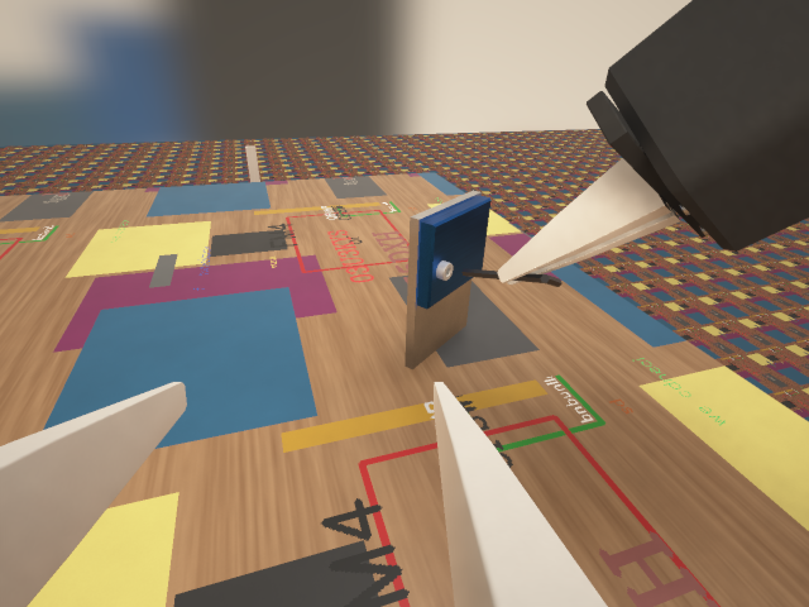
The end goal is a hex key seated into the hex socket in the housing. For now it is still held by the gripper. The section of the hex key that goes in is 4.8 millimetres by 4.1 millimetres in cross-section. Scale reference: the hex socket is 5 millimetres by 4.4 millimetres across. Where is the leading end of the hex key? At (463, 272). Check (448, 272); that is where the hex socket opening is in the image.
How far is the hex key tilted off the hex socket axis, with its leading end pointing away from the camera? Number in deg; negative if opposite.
5.9

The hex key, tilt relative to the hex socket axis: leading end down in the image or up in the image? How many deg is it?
11.6 deg down

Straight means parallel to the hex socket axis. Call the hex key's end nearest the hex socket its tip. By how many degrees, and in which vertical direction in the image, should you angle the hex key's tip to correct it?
11.6° up

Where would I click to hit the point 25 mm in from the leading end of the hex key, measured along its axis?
(504, 275)

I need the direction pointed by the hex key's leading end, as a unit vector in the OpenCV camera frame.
[-0.79, -0.12, 0.60]

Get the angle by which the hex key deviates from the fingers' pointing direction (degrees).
33.7

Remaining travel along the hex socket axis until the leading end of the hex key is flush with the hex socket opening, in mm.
9.2 mm

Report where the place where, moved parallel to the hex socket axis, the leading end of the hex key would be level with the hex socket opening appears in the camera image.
(450, 267)
